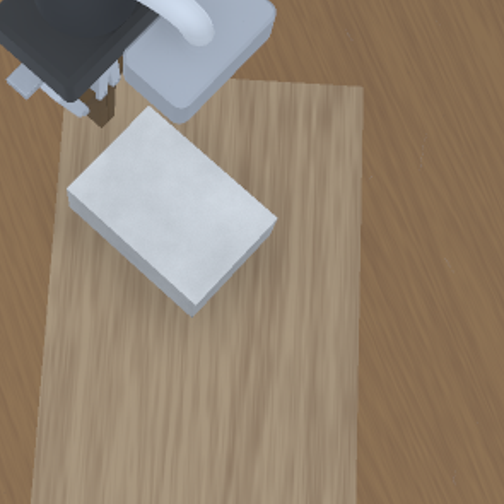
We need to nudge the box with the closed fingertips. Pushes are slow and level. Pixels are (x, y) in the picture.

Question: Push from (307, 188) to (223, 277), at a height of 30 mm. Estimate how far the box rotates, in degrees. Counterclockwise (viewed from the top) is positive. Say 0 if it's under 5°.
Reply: -36
